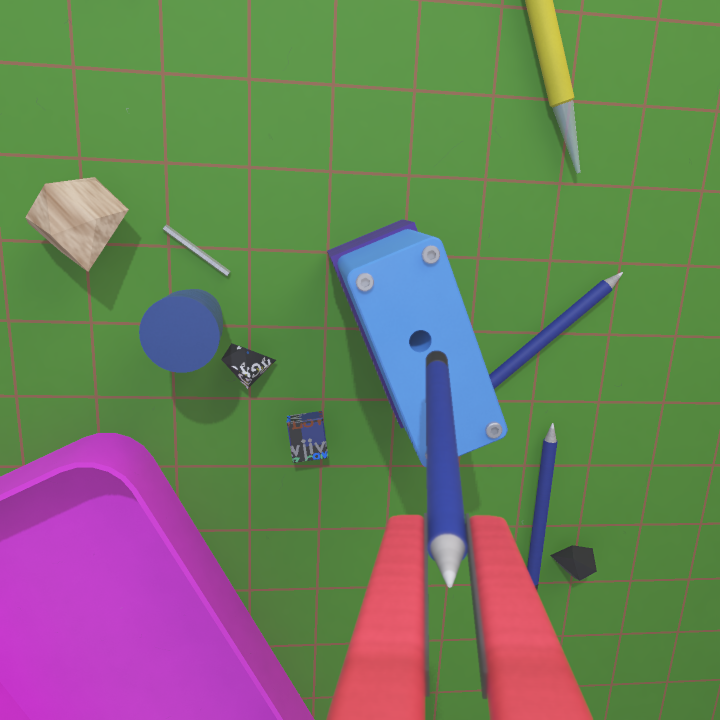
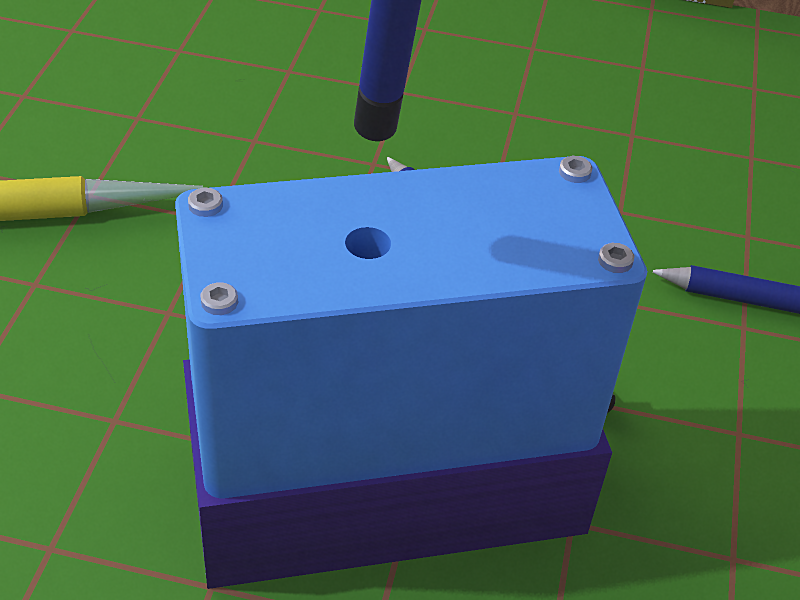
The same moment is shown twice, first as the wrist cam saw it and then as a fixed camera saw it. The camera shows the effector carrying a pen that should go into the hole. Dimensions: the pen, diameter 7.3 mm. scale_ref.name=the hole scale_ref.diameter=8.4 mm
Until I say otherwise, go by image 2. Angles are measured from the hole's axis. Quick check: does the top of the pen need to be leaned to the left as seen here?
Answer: Yes.

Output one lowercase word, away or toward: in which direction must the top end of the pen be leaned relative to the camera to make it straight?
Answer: away

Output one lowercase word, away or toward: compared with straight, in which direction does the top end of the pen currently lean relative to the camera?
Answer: toward
